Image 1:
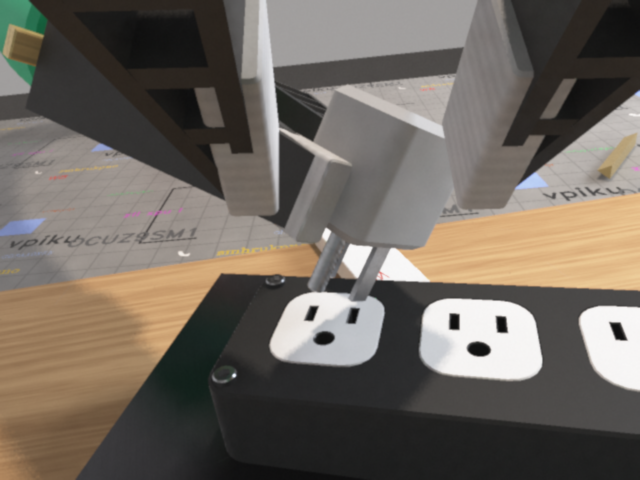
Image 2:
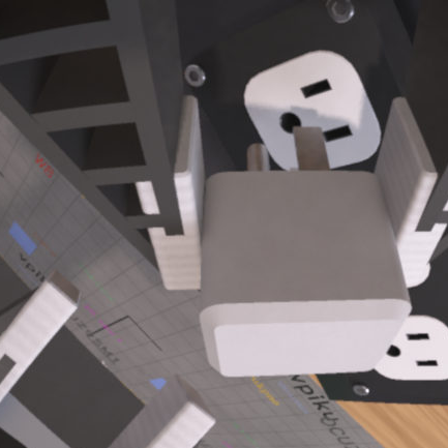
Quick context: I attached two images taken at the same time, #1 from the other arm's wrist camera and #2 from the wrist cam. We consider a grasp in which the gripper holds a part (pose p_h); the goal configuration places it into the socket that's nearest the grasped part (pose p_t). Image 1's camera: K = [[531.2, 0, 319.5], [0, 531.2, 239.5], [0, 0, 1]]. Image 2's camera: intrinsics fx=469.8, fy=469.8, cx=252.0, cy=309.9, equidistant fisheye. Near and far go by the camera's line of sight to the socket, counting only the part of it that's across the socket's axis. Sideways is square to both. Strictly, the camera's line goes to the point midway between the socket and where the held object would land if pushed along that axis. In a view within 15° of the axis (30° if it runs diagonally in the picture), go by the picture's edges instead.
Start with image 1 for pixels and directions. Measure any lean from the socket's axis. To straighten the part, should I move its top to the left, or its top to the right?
Top to the left
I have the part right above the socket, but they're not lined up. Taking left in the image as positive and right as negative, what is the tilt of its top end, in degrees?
-29°
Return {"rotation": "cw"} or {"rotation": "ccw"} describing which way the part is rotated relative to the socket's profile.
{"rotation": "cw"}
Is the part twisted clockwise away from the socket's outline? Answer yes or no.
Yes
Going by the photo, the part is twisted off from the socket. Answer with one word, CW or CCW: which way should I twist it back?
CCW
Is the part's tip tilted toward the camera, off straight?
Yes.
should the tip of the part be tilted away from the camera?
yes
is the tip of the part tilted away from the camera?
no
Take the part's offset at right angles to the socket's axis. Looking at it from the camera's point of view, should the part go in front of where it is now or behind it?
behind
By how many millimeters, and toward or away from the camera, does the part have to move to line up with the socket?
3 mm away from the camera.
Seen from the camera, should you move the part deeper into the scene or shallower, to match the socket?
Deeper
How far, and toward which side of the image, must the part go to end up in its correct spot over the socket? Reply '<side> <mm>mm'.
left 1mm
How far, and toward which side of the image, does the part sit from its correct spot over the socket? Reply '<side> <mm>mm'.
right 1mm
